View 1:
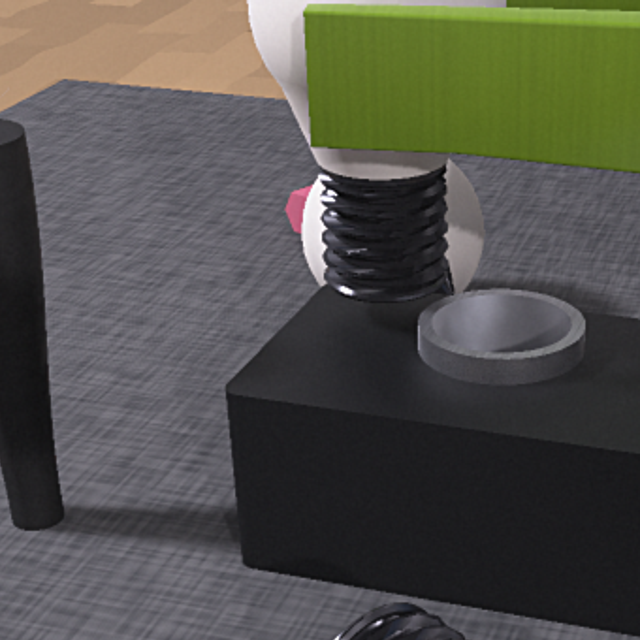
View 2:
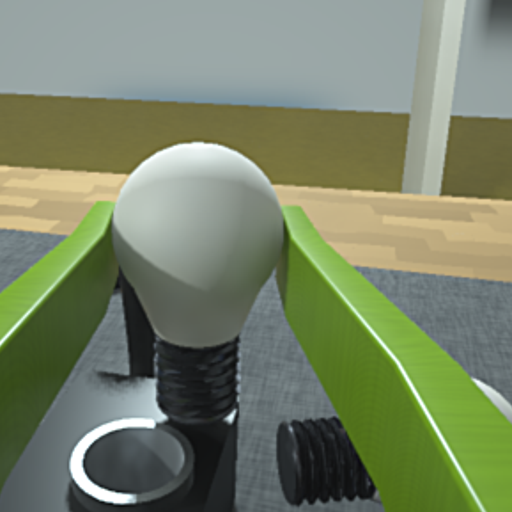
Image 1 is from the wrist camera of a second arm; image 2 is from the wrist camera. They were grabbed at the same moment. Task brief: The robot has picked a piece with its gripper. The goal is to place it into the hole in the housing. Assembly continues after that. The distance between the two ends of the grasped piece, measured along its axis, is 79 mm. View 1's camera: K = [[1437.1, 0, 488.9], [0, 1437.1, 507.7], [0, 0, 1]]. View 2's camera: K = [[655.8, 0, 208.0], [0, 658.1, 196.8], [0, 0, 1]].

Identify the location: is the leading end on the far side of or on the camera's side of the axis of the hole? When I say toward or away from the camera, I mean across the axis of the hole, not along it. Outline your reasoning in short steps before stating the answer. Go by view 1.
View 1: leading end at (386, 279), hole at (501, 322)
View 2: leading end at (197, 400), hole at (133, 457)
Let g be the gap along the axis, d the offset away from view 1's camera, and s the offset to the right in view 1
s ≈ -23.1 mm
In view 1 it looks 8.5 mm out along the axis: 0.91 g + 0.41 d + 0.02 s = 8.5
In view 2 it looks 19.8 mm across the axis (right is positive): 1.0 d - 0.04 s = 19.8
Solving: g = 1.3 mm, d = 18.9 mm
=> Far side
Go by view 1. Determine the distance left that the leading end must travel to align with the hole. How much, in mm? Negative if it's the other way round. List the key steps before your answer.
Leading end at (386, 279), hole at (501, 322)
Gap along the axis ≈ 1.2 mm
Pushed straight in, it lands at (386, 284)
Its miss has a component of 114.7 px left
Scale that way ≈ 4.97 px/mm
Offset = 114.7 / 4.97 = 23.1 mm
=> -23.1
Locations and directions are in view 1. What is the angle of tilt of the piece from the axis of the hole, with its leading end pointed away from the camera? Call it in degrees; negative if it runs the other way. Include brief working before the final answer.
If it were straight, the piece would be seen about 67° from end-on
It's seen about 66° from end-on
Its tail end leans 67 - 66 = 1° towards the camera, so its leading end points away from the camera
=> 1
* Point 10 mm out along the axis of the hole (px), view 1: (502, 274)
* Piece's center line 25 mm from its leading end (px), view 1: (382, 161)
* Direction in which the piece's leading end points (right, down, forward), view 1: [-0.01, 0.84, 0.54]
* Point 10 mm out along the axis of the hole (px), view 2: (132, 426)
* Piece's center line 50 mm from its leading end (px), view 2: (197, 247)
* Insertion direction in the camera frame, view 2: [-0.02, 0.95, 0.30]
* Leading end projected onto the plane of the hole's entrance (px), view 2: (197, 404)
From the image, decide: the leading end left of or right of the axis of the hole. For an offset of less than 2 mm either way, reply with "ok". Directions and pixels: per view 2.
Right
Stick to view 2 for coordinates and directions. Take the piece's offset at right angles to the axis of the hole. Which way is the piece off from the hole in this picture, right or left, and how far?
Right, 18.4 mm
